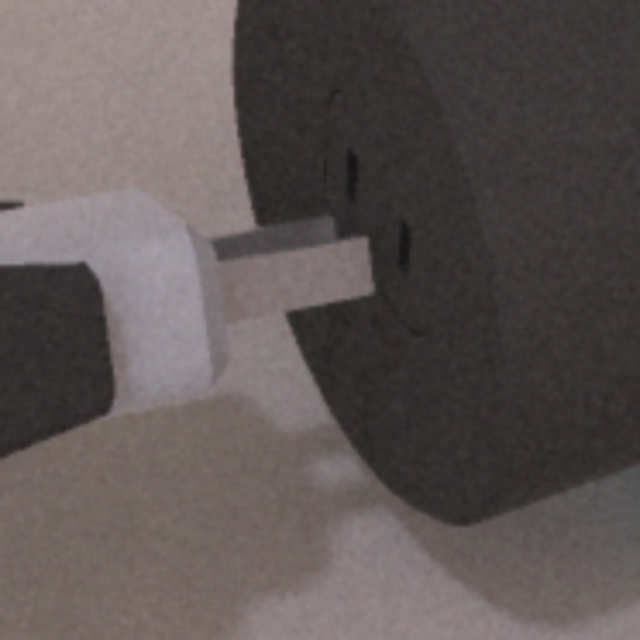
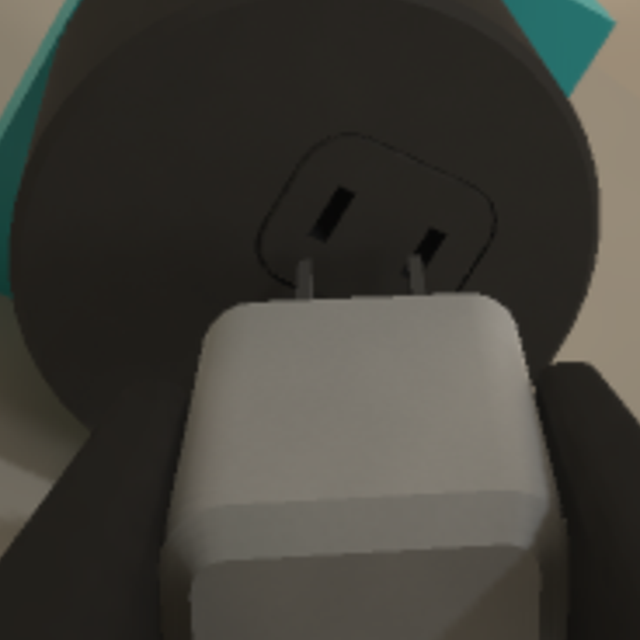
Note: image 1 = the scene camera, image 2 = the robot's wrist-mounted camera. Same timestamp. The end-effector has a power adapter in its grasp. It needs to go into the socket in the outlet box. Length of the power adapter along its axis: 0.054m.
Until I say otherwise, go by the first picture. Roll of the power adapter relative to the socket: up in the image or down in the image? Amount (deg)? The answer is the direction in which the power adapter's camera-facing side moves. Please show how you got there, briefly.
Across its tip, its midline runs from (350, 224) to (357, 280)
Matched to the socket, that would run from (355, 231) to (352, 273)
So it's rolled about 31° up in the image
Final answer: up, 31°
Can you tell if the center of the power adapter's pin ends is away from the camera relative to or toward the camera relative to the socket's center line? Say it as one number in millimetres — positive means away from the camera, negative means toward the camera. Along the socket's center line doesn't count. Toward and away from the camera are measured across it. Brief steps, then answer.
The first picture: tip at (354, 252), socket at (377, 212)
The second picture: tip at (360, 280), socket at (378, 234)
Let g be the gap along the axis, d the offset away from the first picture's camera, and s the offset downward in the first picture
s ≈ 3.5 mm
In the first picture it looks 3.8 mm out along the axis: 0.93 g + 0.36 d = 3.8
In the second picture it looks -3.4 mm across the axis (right is positive): -1.0 d + 0.04 s = -3.4
Solving: g = 2.7 mm, d = 3.5 mm
Final answer: 3.5
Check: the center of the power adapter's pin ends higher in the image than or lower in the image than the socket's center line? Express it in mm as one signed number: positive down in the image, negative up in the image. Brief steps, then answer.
Tip at (354, 252), socket at (377, 212)
Gap along the axis ≈ 2.7 mm
Pushed straight in, it lands at (375, 246)
Its miss has a component of 31.8 px down in the image
Scale that way ≈ 9.16 px/mm
Offset = 31.8 / 9.16 = 3.5 mm
Final answer: 3.5
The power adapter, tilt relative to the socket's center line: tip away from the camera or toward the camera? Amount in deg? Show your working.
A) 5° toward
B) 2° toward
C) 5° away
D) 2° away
Tip at (354, 252)
20 mm back along its center line: (177, 286)
If it were straight, that would be at (186, 304)
The difference has a component of 4.8 px away from the camera
At about 2.68 px/mm, that's 4.8 / 2.68 = 1.8 mm
Its back end leans asin(1.8 / 20) = 5° that way, so its tip points toward the camera
Final answer: A
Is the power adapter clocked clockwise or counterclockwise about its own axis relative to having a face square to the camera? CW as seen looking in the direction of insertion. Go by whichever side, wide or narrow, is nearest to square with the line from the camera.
clockwise
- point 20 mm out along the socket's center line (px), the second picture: (405, 334)
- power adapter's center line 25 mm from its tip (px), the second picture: (363, 405)
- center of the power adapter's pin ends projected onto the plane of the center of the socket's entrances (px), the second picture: (357, 268)
